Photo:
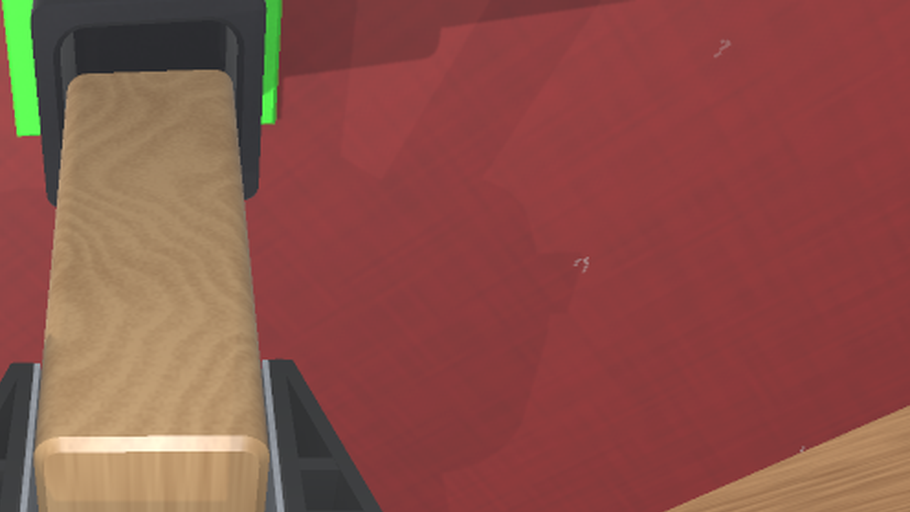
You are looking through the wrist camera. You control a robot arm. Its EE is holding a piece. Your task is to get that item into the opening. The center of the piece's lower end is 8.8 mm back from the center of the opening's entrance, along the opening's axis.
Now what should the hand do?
It's lined up and straight, so push it straight in.
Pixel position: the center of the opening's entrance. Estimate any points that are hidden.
(149, 109)
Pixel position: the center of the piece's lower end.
(149, 143)
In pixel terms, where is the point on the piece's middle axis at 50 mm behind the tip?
(150, 360)
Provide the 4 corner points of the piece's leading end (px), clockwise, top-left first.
(74, 77), (225, 72), (219, 203), (80, 207)
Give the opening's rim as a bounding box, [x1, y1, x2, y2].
[57, 21, 238, 188]
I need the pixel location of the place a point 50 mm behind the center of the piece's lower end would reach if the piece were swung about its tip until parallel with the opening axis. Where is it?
(150, 360)
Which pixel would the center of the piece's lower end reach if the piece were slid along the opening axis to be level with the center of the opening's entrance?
(149, 113)
